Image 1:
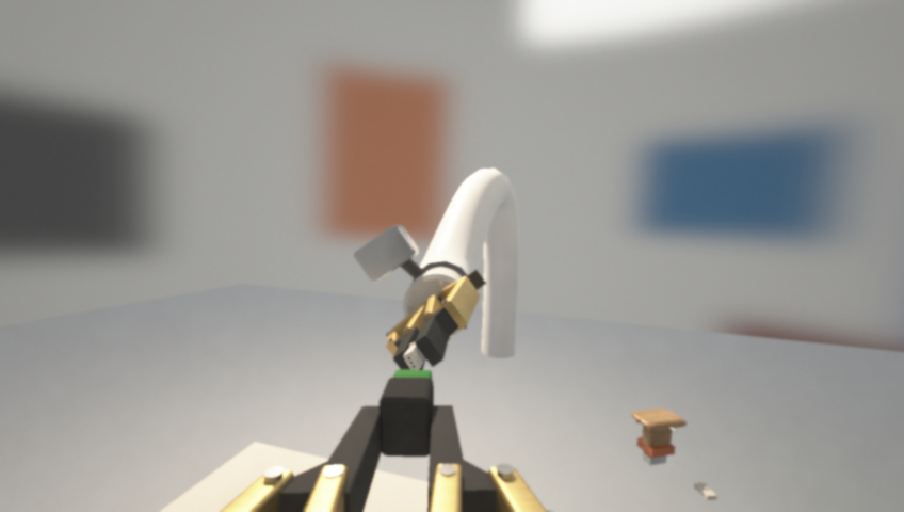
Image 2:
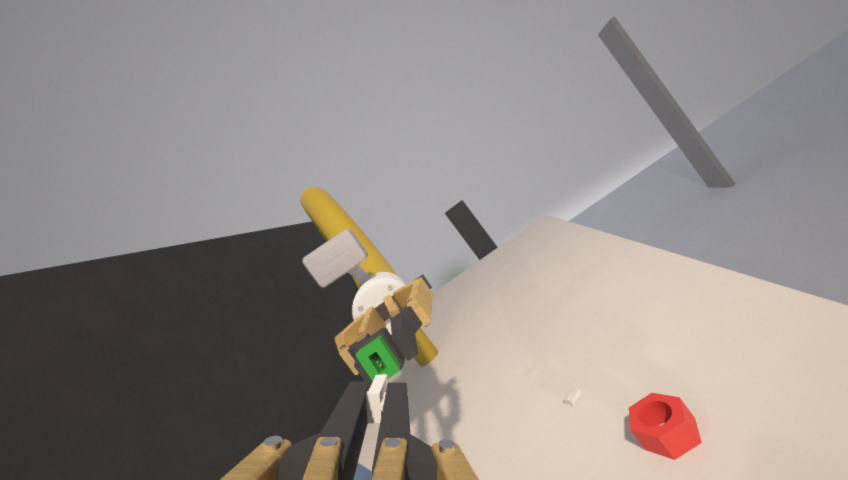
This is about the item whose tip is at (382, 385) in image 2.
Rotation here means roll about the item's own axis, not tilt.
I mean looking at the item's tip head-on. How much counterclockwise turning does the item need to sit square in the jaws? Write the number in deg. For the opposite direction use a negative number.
6
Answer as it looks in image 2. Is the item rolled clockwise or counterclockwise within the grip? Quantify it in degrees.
6 deg counterclockwise
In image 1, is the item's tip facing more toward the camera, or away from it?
toward
